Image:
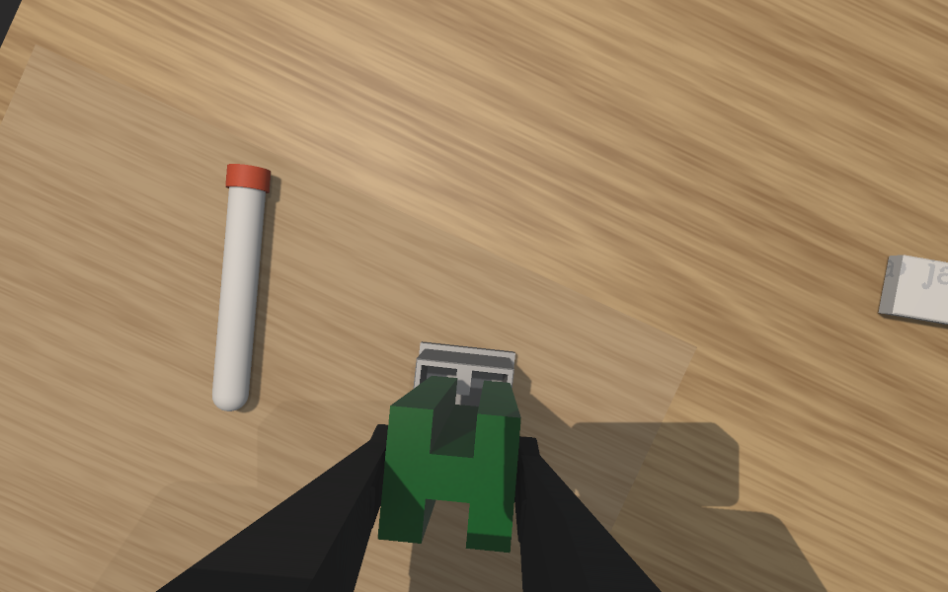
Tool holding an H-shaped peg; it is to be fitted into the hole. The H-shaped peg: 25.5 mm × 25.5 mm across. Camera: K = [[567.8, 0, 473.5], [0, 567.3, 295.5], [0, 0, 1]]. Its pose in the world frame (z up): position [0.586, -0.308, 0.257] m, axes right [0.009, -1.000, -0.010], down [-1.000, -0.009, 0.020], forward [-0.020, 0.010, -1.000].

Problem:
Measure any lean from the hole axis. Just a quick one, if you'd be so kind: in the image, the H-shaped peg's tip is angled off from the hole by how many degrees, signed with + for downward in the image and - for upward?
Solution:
+5°
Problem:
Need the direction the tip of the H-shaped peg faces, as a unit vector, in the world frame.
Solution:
[-0.08, -0.03, -1.00]
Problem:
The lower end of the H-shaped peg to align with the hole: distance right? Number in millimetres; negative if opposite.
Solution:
-3
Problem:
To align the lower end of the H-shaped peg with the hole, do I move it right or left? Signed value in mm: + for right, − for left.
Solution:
-3
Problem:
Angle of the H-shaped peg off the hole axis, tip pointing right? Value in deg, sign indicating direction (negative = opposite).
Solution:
1
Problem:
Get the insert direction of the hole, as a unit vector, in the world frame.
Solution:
[0.00, 0.00, -1.00]
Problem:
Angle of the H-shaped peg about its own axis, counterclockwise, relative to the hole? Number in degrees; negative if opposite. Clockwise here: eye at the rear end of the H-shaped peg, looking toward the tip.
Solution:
1
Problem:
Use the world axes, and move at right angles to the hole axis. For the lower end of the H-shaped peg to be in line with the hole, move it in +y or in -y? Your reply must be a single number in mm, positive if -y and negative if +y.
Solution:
-3
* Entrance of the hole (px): (460, 412)
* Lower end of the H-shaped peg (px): (467, 418)
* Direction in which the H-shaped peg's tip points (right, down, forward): [0.03, 0.06, 1.00]
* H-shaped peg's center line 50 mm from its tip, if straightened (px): (462, 469)
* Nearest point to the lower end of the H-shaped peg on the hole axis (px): (459, 417)
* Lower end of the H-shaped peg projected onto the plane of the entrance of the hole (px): (467, 413)
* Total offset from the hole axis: 3 mm
